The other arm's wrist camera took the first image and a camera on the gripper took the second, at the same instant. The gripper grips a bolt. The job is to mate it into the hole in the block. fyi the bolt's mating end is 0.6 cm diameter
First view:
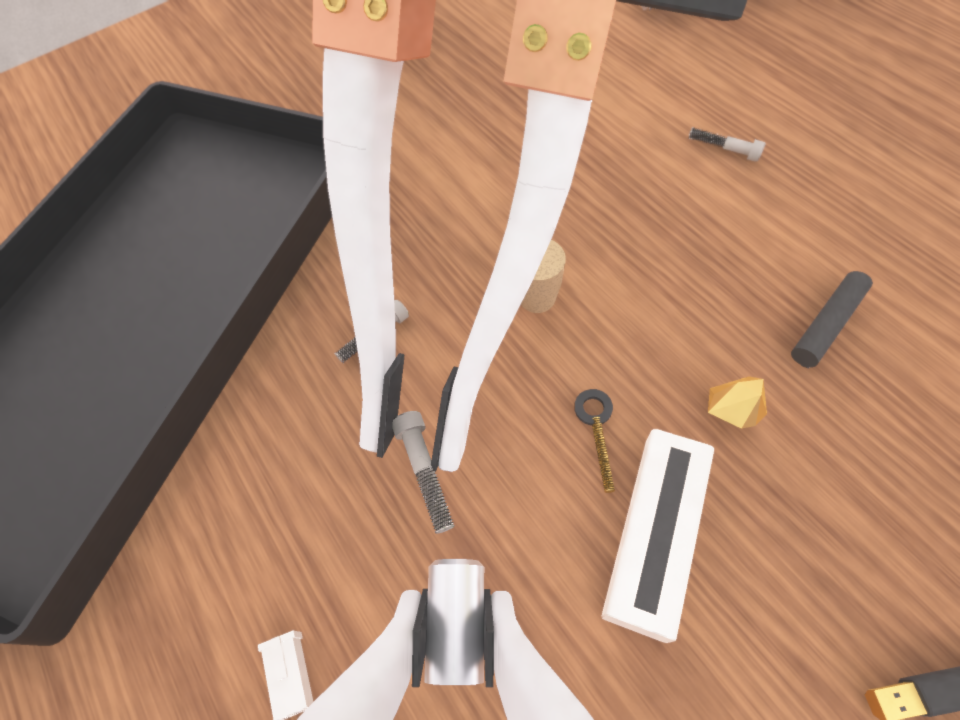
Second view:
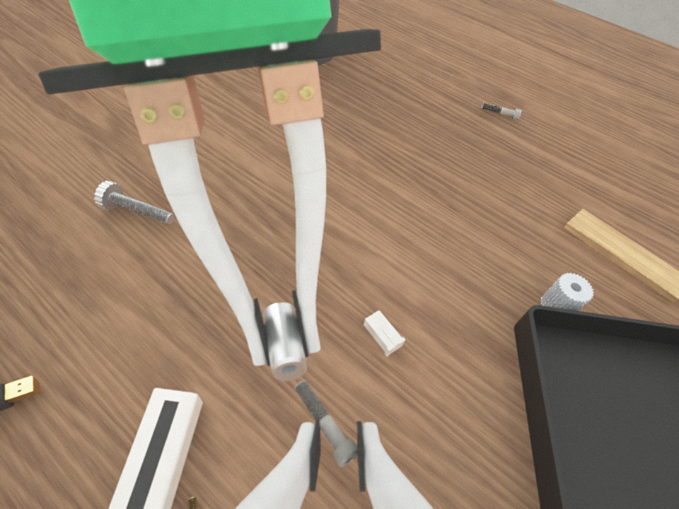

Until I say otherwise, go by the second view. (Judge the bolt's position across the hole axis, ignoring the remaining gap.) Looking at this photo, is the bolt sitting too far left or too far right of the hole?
It's sitting too far right.
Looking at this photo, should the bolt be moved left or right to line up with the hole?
It should be moved left.
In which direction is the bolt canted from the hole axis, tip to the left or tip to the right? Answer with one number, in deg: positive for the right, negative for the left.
-22
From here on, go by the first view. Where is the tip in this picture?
(445, 529)
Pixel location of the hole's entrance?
(457, 561)
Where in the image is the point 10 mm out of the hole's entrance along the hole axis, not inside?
(458, 523)
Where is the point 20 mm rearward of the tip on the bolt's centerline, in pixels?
(421, 463)
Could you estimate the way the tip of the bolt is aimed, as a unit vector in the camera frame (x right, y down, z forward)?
[0.36, 0.86, -0.37]
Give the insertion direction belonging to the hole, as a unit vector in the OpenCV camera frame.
[-0.01, 0.92, -0.40]
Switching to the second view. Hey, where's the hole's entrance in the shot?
(288, 369)
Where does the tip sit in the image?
(300, 384)
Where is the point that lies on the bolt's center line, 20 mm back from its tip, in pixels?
(327, 425)
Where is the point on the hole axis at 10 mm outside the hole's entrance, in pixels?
(292, 391)
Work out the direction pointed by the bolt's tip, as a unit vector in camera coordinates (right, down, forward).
[-0.58, -0.62, 0.53]
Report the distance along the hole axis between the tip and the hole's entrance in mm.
8.2 mm
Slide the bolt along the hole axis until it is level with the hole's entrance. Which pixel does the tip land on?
(296, 366)
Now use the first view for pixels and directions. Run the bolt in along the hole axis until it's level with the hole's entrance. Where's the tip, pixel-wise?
(444, 560)
